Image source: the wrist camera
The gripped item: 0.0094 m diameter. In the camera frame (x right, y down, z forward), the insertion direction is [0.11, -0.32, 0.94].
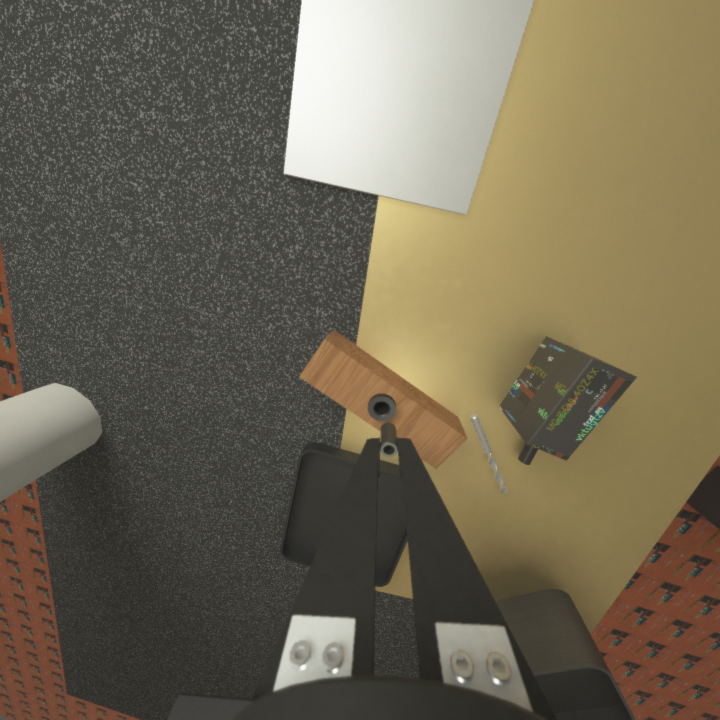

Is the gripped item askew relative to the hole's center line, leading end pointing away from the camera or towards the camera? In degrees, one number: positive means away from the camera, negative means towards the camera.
0

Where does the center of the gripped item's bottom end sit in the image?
(388, 429)

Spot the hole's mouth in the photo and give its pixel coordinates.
(381, 409)

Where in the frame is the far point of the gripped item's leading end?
(387, 436)

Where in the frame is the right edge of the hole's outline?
(389, 409)

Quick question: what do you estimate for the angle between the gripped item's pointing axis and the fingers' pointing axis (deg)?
0°

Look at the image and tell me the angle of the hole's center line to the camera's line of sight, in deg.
29°

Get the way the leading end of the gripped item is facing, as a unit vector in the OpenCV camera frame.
[0.08, -0.33, 0.94]

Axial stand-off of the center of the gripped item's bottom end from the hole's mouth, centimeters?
2.46 cm

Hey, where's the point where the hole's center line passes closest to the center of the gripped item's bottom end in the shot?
(380, 429)

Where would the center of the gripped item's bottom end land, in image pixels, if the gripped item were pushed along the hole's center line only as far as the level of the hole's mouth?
(388, 409)

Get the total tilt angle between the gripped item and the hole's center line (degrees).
2°

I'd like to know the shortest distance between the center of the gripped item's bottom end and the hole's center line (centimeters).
0.49 cm
